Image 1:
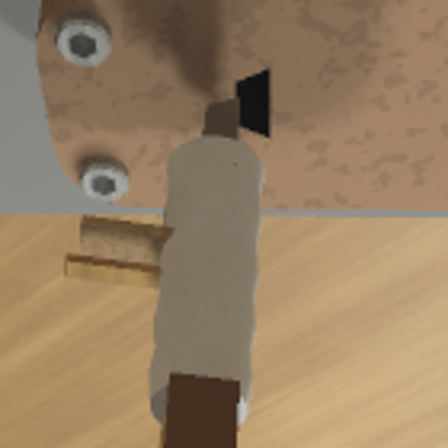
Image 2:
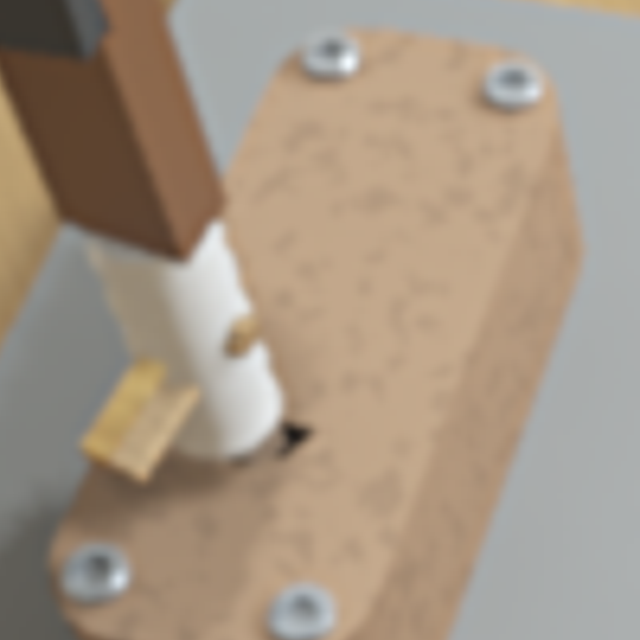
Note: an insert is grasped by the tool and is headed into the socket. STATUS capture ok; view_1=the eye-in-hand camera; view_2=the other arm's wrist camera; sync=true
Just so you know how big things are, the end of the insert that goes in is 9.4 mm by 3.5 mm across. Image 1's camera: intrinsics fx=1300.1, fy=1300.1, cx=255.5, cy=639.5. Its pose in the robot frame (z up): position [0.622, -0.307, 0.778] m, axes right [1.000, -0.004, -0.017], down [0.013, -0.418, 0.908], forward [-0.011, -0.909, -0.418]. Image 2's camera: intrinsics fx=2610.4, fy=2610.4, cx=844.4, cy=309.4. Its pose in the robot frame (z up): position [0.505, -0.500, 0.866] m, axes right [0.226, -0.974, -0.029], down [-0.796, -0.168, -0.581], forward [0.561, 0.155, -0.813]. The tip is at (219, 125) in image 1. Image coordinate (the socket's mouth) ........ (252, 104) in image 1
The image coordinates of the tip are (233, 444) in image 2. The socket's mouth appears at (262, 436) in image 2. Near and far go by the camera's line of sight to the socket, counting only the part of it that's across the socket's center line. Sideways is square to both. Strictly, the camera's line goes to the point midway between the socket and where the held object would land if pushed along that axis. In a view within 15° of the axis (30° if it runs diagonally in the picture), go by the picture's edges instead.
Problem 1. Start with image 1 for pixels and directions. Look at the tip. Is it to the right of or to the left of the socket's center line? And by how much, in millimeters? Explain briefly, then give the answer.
Tip at (219, 125), socket at (252, 104)
Gap along the axis ≈ 3.8 mm
Pushed straight in, it lands at (220, 99)
Its miss has a component of 33.0 px to the left
Scale that way ≈ 9.11 px/mm
Offset = 33.0 / 9.11 = 3.6 mm
So: 3.6 mm left
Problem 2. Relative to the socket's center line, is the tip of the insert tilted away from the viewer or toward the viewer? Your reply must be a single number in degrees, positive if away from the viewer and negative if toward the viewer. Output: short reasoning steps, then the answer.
Tip at (219, 125)
30 mm back along its center line: (202, 358)
If it were straight, that would be at (210, 351)
The difference has a component of 7.1 px away from the viewer
At about 6.21 px/mm, that's 7.1 / 6.21 = 1.1 mm
Its rear end leans asin(1.1 / 30) = 2° that way, so its tip points toward the viewer
So: -2
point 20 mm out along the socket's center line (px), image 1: (249, 246)
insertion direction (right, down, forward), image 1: [0.02, -0.91, 0.42]
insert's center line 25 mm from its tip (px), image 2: (174, 290)
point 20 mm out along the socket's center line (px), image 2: (213, 310)
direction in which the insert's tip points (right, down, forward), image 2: [0.00, 0.55, 0.83]
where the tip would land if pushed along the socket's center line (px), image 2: (242, 467)
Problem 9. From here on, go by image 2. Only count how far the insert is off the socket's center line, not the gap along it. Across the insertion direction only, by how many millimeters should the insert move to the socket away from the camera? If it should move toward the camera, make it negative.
+2.5 mm
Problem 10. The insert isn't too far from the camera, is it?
No, it isn't.
